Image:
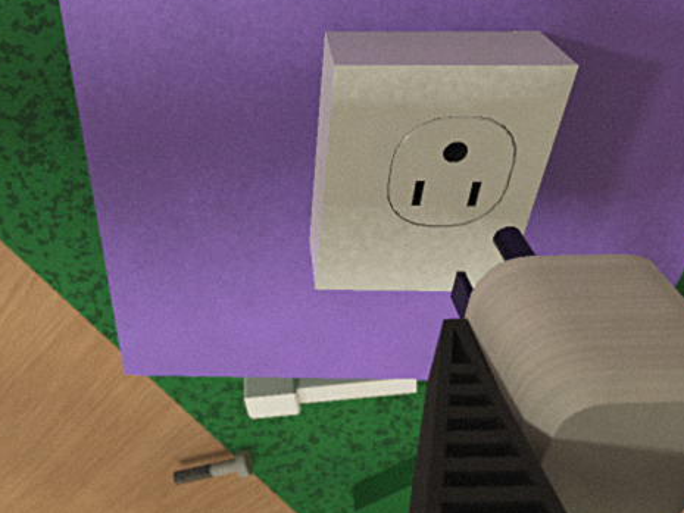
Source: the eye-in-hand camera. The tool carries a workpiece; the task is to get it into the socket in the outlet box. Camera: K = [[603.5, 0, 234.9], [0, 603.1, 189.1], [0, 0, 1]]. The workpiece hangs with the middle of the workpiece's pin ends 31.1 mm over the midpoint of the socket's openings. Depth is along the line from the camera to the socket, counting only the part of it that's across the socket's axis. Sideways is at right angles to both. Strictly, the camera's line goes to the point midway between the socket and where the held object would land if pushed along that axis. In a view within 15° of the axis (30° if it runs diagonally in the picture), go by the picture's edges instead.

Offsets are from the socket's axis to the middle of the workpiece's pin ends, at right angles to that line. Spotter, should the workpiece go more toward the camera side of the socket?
No
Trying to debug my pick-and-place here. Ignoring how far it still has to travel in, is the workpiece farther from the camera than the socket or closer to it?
Closer
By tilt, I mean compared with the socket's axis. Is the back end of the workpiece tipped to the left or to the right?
right
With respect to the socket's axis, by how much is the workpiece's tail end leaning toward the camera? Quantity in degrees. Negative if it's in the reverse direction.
-1
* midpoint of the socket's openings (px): [450, 174]
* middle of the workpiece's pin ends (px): [497, 260]
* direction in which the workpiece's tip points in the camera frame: [-0.01, -0.56, 0.83]
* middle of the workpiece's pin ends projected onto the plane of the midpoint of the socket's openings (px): [451, 168]
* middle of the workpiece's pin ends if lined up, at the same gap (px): [496, 268]
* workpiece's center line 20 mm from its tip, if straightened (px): [541, 347]
